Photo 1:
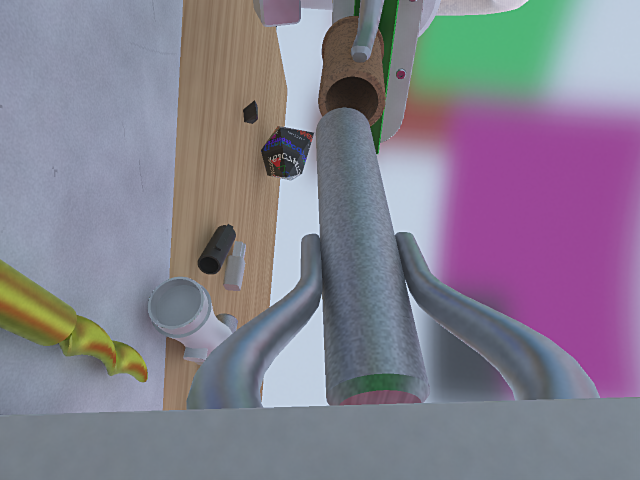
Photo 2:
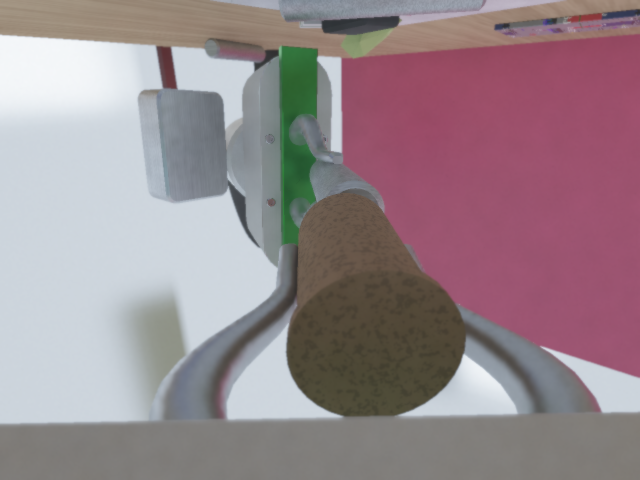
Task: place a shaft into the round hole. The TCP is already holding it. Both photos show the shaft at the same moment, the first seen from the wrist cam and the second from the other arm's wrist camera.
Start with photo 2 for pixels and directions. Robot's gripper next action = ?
Tilt the shaft's back end 3° right and 5° towards the camera, pivoting on its tip. Move the shaft 4.7 mm left and 1.1 mm away from the camera. Then guide it straight in.
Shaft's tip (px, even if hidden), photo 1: (342, 130)
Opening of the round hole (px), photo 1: (351, 102)
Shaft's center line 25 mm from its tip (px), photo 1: (348, 174)
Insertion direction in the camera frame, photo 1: [0.07, -0.73, 0.68]
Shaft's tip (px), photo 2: (354, 213)
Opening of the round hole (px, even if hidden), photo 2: (344, 237)
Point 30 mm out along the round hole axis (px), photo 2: (335, 204)
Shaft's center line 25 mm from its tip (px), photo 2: (343, 198)
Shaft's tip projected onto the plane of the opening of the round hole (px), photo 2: (360, 227)
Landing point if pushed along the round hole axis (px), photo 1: (343, 112)
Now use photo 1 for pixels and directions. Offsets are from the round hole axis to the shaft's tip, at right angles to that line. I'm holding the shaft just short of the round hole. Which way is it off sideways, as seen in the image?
Left.
